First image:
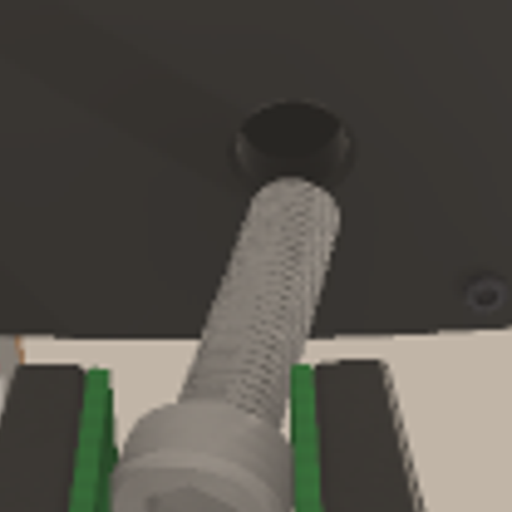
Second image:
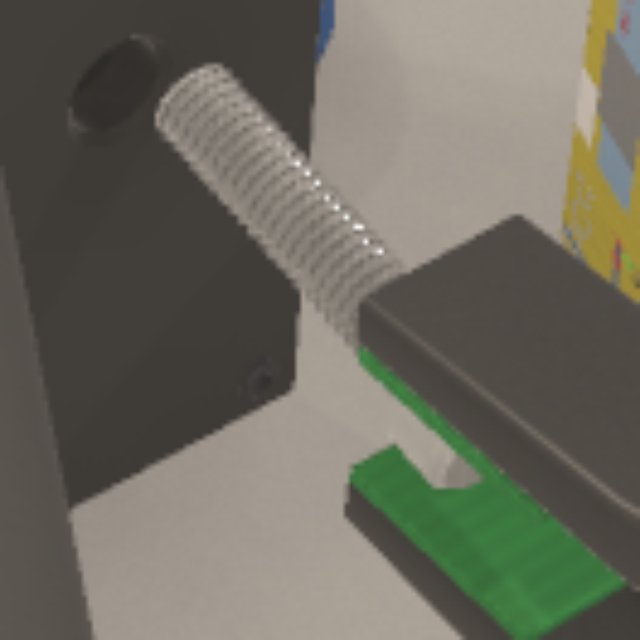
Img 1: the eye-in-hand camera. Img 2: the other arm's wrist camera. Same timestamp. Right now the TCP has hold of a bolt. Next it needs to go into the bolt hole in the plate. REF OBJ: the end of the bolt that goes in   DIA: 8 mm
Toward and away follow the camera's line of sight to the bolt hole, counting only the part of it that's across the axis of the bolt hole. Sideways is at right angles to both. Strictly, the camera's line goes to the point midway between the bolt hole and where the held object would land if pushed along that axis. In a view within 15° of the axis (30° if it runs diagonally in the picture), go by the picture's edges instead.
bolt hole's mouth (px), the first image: [292, 151]
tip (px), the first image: [295, 213]
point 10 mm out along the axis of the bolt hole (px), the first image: [295, 212]
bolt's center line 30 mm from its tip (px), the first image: [222, 432]
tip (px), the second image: [188, 96]
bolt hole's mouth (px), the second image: [121, 91]
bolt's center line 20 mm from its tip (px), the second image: [338, 263]
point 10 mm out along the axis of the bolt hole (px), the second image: [194, 157]
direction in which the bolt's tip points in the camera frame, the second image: [-0.52, -0.64, 0.57]
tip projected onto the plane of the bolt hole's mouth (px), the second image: [160, 71]
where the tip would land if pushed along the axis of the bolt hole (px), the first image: [294, 189]
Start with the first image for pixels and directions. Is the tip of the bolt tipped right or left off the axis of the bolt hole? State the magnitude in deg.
right, 12 degrees
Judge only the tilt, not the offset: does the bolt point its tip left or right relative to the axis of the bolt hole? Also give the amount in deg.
right, 12 degrees
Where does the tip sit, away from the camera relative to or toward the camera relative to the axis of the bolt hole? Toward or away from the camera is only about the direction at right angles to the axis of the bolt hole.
away
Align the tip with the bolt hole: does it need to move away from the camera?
no
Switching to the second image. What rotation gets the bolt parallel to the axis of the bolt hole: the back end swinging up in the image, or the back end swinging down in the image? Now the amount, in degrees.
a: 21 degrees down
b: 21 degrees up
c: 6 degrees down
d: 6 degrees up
d
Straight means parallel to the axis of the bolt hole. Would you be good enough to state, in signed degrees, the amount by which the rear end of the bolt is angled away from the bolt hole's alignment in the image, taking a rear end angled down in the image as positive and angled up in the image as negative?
+6°
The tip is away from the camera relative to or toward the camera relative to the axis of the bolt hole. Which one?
away
